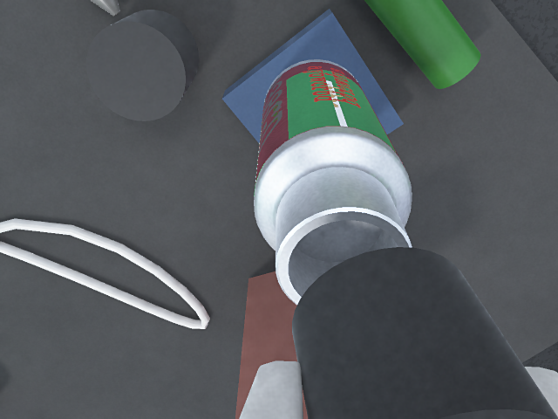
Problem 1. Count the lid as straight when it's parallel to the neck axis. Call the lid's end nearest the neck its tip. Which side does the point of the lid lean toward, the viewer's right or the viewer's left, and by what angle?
The viewer's left, 6°
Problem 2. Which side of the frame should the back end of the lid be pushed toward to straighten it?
Left
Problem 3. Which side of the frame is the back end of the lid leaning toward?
Right
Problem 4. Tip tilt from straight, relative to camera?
5° toward the camera.
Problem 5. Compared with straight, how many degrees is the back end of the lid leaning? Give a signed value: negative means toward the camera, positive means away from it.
+5°
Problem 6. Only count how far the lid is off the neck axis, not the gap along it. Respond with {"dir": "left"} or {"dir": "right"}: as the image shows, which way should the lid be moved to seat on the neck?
{"dir": "left"}
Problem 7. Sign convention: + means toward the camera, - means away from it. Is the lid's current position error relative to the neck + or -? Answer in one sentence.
The error is -.
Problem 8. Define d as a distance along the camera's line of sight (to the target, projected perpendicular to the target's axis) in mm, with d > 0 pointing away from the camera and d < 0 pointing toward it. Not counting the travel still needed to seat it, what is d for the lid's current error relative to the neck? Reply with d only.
3.5
